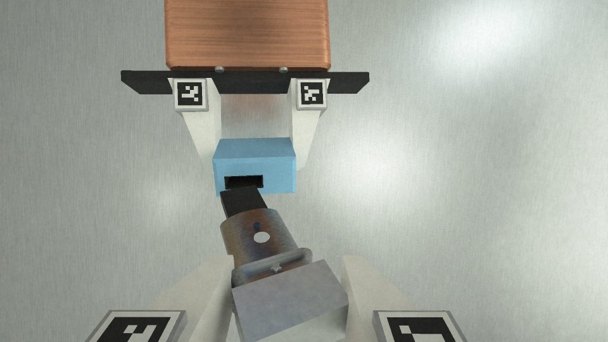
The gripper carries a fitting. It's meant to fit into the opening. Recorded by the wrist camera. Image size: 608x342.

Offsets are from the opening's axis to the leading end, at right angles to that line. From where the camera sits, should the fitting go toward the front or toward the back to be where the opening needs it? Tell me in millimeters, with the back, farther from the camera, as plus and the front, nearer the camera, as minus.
-4 mm

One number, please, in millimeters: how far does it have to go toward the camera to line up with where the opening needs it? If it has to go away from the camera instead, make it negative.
+4 mm

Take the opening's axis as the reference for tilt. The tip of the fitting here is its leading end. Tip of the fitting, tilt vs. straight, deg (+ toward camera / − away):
3°

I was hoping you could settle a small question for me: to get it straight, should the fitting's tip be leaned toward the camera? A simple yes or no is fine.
No

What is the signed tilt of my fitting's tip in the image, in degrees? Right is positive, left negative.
-17°

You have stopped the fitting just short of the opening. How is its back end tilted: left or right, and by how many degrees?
Right, 17°

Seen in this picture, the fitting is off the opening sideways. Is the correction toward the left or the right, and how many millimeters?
Toward the right, 2 mm

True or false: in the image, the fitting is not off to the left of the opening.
False

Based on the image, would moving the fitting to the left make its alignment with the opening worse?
Yes
